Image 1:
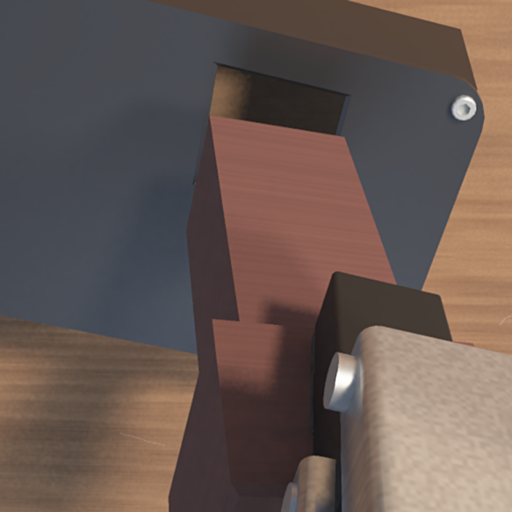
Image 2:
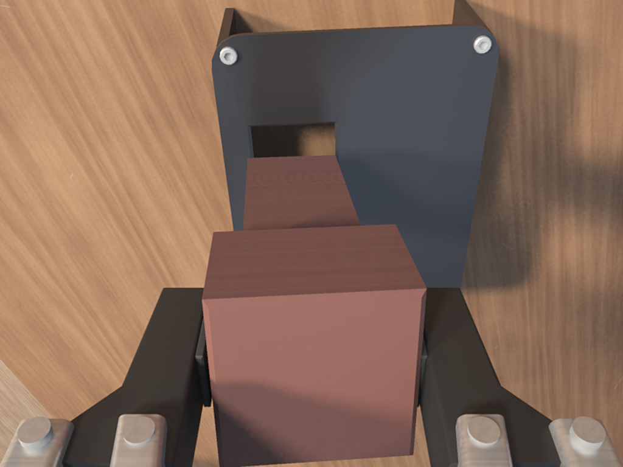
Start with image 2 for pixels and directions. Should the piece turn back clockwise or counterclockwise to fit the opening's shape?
counterclockwise
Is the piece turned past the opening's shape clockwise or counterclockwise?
clockwise
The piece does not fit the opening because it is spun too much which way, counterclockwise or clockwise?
clockwise
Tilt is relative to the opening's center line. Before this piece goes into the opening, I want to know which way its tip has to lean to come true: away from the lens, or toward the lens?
Toward the lens
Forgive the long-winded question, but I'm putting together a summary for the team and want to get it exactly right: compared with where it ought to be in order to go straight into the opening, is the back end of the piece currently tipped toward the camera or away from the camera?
Toward
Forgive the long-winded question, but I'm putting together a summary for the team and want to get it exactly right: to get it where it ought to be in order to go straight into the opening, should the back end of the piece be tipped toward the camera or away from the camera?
Away
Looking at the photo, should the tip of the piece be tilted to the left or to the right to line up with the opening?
To the right.
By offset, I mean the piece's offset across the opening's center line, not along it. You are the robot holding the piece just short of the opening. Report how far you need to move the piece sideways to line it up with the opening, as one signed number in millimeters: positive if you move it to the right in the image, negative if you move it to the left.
+1.1 mm
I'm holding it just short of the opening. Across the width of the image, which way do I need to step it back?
To the right.
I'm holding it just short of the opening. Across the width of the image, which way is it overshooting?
To the left.
